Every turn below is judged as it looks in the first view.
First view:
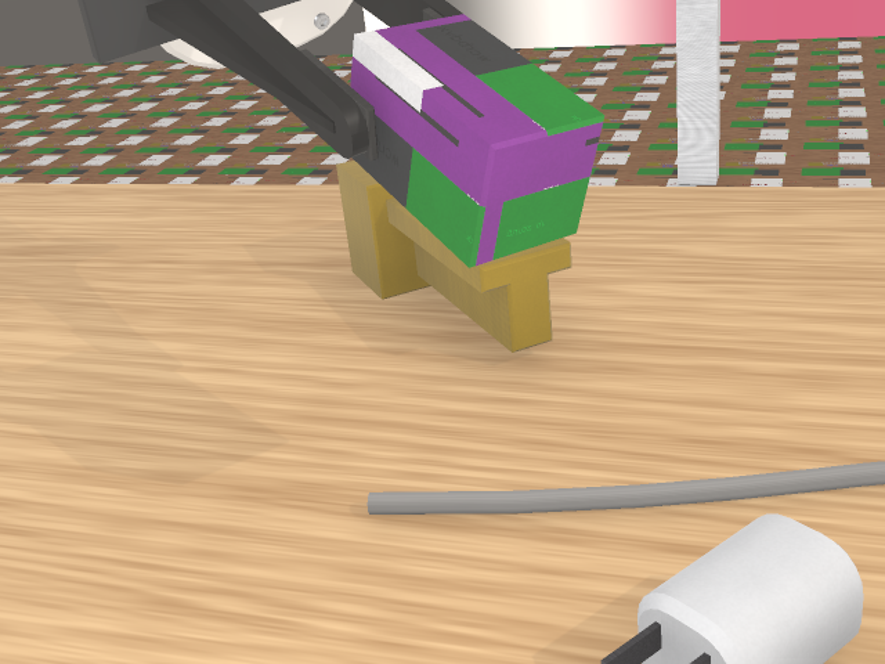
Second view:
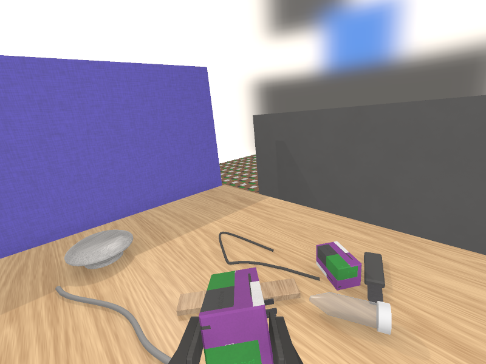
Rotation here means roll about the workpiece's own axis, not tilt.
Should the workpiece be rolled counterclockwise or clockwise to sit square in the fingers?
counterclockwise
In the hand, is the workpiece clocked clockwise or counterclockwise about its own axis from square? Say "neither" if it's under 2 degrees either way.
clockwise
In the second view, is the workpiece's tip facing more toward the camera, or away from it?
away
